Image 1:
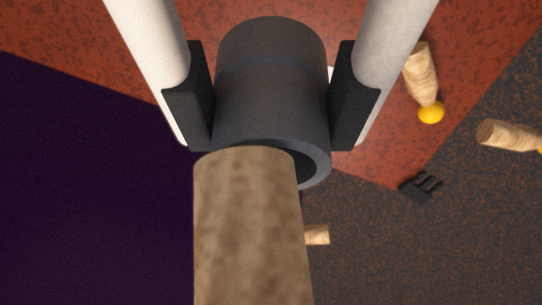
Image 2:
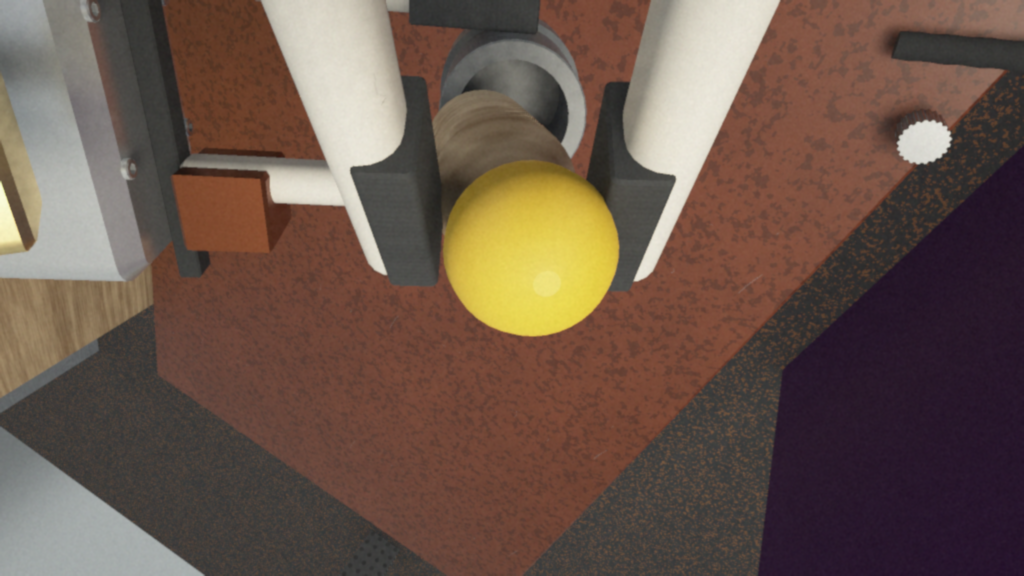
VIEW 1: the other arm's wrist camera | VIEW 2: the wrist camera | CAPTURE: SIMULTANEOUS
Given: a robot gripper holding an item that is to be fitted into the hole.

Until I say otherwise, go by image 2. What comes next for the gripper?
Swing the item's back end 6° to the left and 6° further from the camera, pivoting on its leading end. Move the item 7.4 mm to the right and 6.2 mm nearer to the camera. Then push it straight in.
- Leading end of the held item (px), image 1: x=244, y=165
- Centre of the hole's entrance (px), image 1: x=270, y=170
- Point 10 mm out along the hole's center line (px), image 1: x=269, y=203
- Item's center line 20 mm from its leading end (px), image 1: x=250, y=243
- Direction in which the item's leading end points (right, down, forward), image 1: [-0.10, -0.91, 0.40]
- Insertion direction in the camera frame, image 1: [0.01, -0.87, 0.49]
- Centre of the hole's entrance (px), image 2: x=512, y=118
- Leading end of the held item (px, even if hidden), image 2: x=482, y=147
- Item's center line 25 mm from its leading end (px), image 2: x=494, y=172
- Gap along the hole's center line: 2.1 mm
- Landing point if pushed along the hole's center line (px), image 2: x=482, y=144
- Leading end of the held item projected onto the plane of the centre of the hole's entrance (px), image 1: x=244, y=158
